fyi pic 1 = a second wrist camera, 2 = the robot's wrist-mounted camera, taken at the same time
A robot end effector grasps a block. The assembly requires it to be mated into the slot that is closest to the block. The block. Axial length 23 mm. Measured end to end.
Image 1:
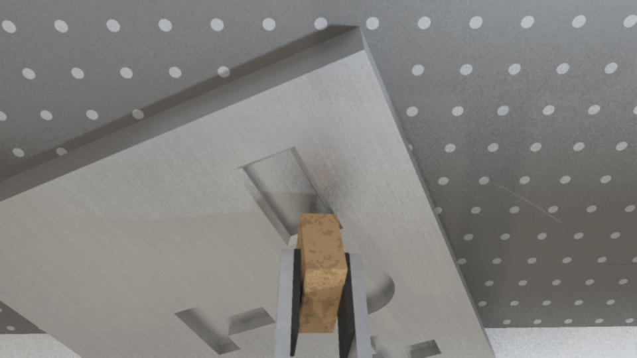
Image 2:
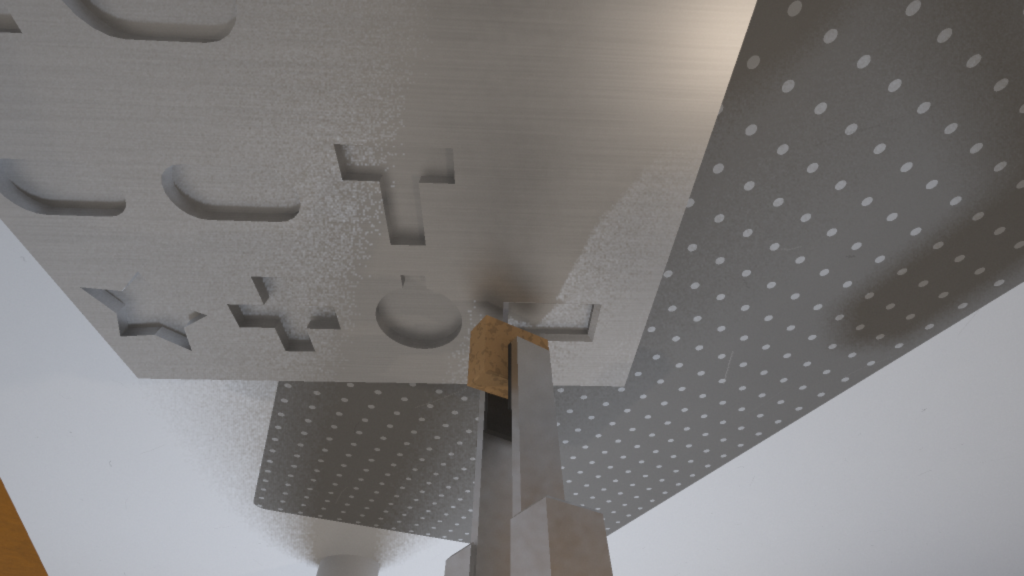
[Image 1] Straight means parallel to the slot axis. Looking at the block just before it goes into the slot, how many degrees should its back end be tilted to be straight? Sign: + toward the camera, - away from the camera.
-3°
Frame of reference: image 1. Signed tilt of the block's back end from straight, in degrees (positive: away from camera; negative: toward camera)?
-3°
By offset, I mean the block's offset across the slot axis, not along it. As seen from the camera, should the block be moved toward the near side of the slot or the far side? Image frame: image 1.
near
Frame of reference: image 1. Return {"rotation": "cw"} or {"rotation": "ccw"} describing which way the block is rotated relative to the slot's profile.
{"rotation": "cw"}
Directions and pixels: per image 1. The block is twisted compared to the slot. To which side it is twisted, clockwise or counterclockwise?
Clockwise
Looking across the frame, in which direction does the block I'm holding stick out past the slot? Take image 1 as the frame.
To the right.
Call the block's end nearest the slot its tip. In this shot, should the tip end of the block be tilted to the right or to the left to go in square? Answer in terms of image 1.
It should be tilted to the right.
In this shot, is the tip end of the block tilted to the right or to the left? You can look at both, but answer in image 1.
It's tilted to the left.
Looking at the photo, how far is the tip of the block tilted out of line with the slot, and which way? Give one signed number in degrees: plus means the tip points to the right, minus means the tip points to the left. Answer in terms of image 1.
-5°
